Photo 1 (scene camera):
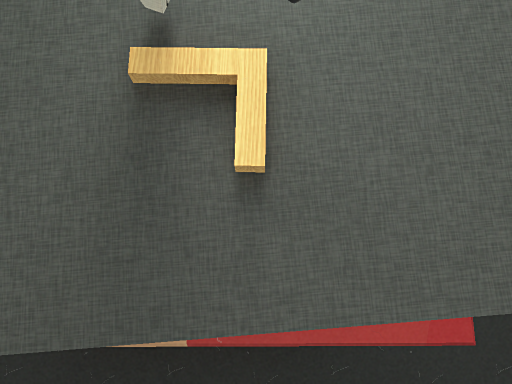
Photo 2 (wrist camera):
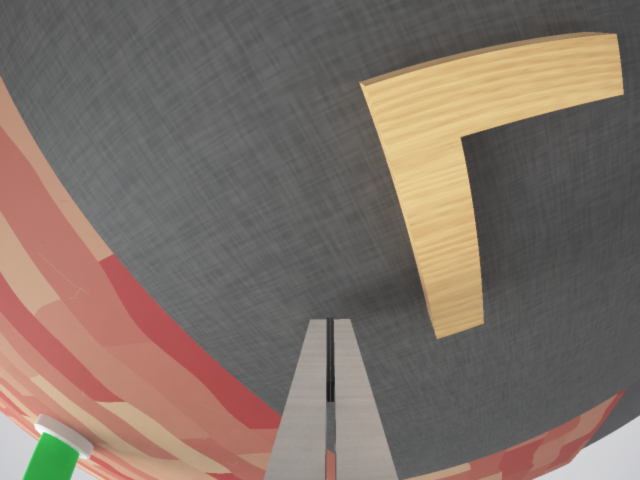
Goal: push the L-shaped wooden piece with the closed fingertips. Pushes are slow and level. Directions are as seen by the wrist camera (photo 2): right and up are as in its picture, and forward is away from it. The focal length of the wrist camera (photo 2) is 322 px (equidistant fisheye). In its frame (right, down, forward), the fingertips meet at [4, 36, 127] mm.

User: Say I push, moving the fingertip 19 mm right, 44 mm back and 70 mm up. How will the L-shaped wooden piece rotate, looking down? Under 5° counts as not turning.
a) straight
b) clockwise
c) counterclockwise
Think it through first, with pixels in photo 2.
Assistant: The push goes from [330, 329] to [403, 117].
In photo 2, it goes mostly up.
The center of mass is at [480, 162].
The push's line passes left of the center of mass.
Pushing up, left of the center of mass, turns it clockwise.
Answer: b

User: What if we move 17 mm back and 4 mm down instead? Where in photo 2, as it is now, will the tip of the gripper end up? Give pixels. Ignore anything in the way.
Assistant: [331, 352]

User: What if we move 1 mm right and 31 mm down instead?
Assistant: [332, 396]
